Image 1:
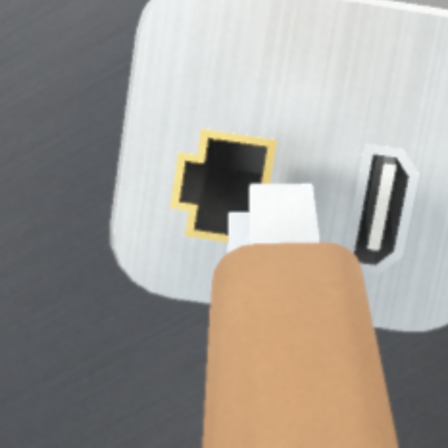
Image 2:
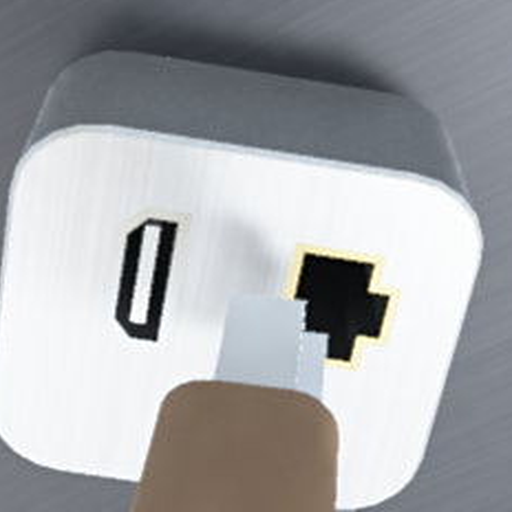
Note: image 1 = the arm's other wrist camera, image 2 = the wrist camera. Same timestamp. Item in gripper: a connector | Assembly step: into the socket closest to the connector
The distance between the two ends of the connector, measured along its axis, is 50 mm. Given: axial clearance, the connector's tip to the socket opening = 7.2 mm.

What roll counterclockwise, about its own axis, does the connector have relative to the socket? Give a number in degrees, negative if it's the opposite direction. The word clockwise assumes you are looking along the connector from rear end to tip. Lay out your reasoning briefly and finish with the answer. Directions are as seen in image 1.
Across its tip, its midline runs from [238, 232] to [319, 230]
Matched to the socket, that would run from [239, 227] to [318, 234]
So it's rolled about 7° counterclockwise
=> 7

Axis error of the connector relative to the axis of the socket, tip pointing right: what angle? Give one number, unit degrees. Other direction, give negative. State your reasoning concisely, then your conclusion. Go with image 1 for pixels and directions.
Tip at [279, 231]
20 mm back along its center line: [288, 364]
If it were straight, that would be at [265, 361]
The difference has a component of 23.0 px right
At about 11.37 px/mm, that's 23.0 / 11.37 = 2.0 mm
Its rear end leans asin(2.0 / 20) = 6° that way, so its tip points left
=> -6

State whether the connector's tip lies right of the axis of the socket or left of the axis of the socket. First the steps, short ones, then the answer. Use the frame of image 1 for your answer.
Tip at [279, 231], socket at [230, 188]
Gap along the axis ≈ 7.2 mm
Pushed straight in, it lands at [283, 196]
Its miss has a component of 53.1 px right
Scale that way ≈ 8.55 px/mm
Offset = 53.1 / 8.55 = 6.2 mm
=> right
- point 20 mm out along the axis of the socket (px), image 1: [206, 299]
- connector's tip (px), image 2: [264, 348]
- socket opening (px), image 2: [327, 308]
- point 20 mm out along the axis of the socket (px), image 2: [341, 466]
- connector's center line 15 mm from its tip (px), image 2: [245, 473]
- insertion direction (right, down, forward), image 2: [0.02, -0.35, 0.94]
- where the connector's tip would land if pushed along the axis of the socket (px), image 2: [264, 299]
